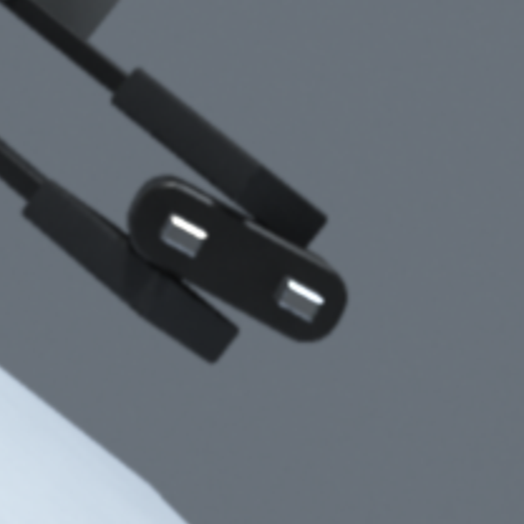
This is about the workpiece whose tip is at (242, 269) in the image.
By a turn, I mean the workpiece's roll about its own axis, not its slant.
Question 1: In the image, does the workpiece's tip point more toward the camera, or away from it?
Toward

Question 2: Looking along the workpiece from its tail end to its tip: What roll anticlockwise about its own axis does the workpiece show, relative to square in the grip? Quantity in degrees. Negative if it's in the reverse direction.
-9
